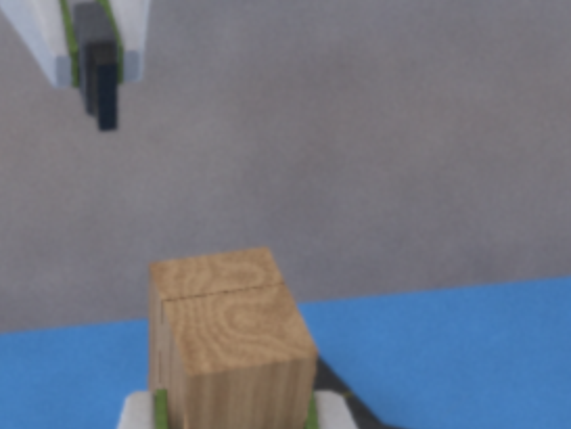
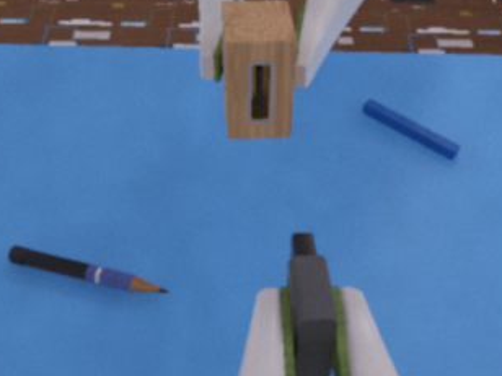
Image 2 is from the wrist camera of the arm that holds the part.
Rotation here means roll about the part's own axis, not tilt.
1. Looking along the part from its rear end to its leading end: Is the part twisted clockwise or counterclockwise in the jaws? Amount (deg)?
0°
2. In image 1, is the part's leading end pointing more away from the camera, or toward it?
toward
